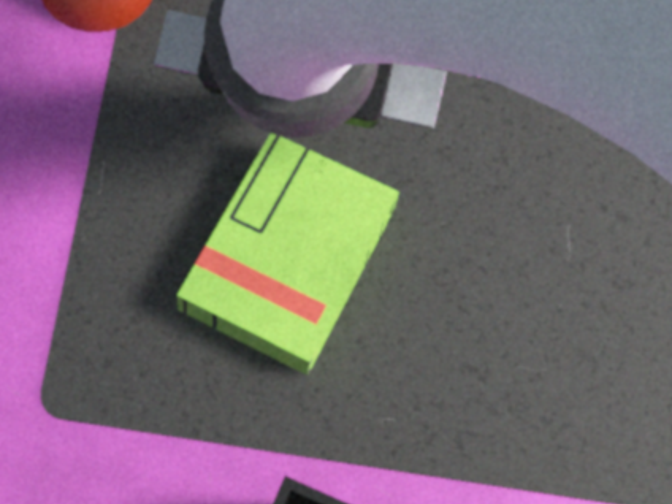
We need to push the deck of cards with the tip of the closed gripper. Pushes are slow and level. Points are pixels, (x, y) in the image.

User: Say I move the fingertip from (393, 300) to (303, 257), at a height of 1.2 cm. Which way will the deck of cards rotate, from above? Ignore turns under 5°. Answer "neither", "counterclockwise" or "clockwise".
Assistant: neither
